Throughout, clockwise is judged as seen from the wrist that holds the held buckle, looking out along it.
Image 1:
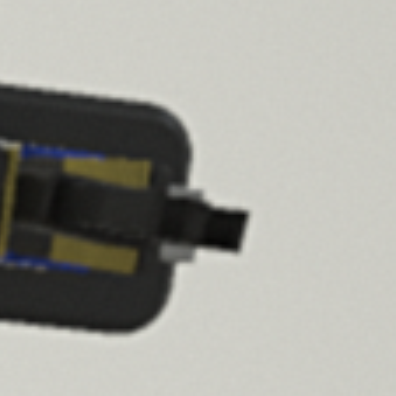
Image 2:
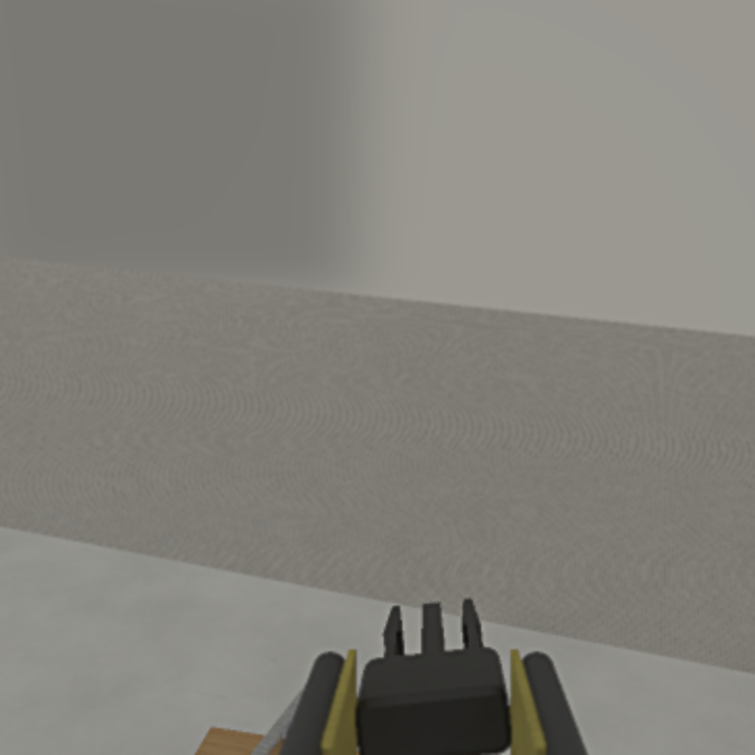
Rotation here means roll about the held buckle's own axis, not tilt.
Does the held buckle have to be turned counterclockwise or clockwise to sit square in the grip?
clockwise
